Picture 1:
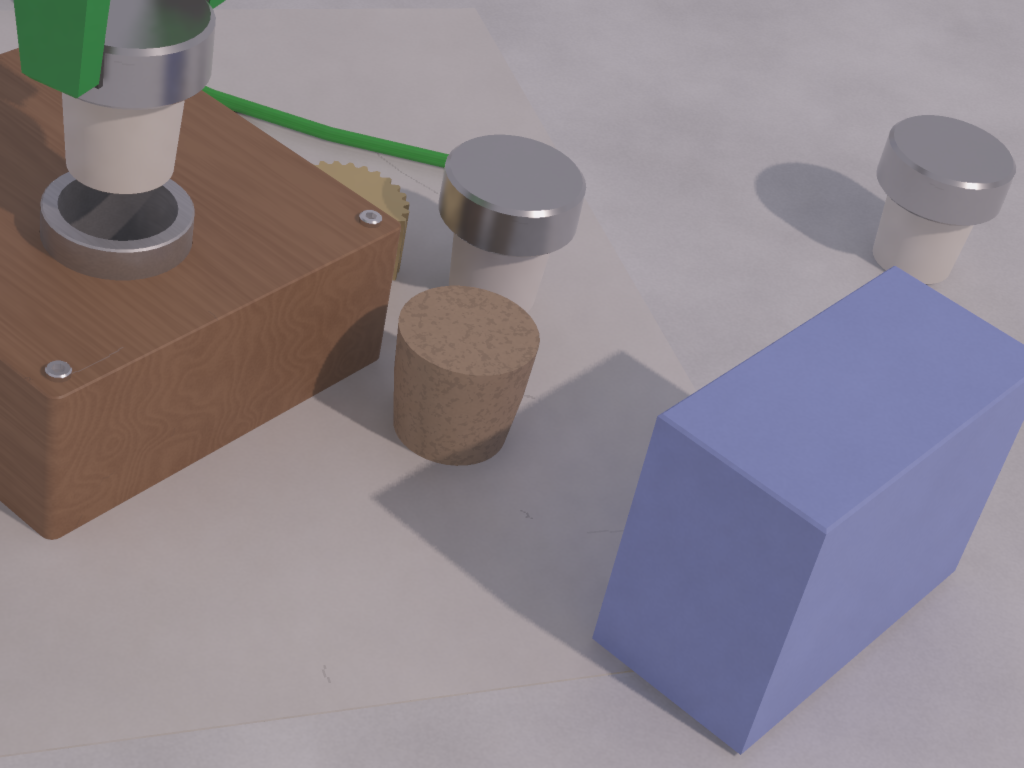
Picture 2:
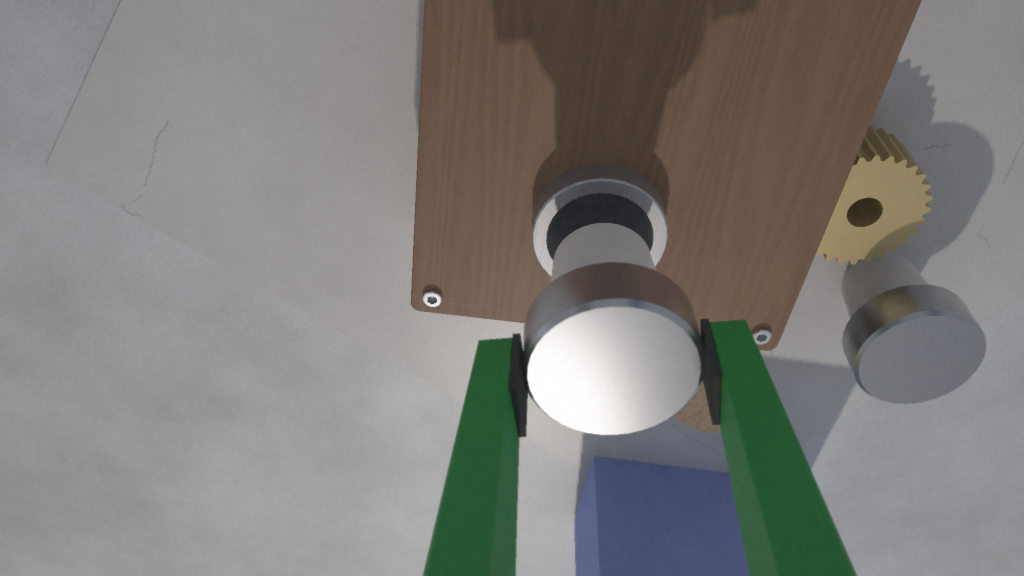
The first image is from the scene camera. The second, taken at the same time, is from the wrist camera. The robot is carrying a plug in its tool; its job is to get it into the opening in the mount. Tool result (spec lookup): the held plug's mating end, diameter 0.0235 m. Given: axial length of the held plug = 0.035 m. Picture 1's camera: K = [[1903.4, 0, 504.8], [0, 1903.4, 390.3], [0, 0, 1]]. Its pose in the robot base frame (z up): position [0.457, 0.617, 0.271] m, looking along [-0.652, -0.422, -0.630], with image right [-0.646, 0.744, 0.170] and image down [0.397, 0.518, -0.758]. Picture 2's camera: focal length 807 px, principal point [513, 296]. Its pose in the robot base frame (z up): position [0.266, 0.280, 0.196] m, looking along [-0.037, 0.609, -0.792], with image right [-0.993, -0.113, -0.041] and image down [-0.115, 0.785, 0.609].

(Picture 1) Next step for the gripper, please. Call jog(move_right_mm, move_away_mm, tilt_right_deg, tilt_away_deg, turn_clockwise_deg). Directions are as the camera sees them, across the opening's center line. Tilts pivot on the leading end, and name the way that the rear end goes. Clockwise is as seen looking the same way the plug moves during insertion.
jog(0.0, -0.1, 0, -1, 0)
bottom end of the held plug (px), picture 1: [120, 164]
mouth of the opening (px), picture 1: [118, 205]
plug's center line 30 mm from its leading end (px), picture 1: [126, 30]
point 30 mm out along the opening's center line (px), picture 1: [124, 77]
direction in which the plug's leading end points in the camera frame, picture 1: [-0.17, 0.77, 0.62]
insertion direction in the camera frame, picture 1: [-0.17, 0.76, 0.63]
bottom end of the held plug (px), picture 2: [601, 264]
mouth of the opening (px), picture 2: [599, 239]
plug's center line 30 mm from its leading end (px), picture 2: [611, 356]
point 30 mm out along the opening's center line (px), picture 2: [606, 324]
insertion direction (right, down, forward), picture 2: [0.04, -0.61, 0.79]
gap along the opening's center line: 9.9 mm
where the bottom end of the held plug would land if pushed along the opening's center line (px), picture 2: [599, 239]
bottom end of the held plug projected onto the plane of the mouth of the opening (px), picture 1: [118, 205]
